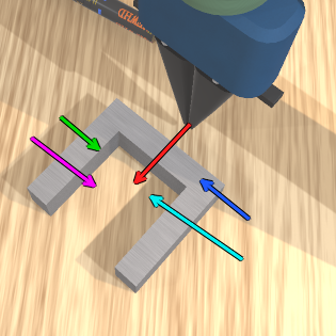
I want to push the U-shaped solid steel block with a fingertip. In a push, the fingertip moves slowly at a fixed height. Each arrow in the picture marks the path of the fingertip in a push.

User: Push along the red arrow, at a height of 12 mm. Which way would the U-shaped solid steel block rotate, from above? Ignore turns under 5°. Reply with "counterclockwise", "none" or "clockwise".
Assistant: none
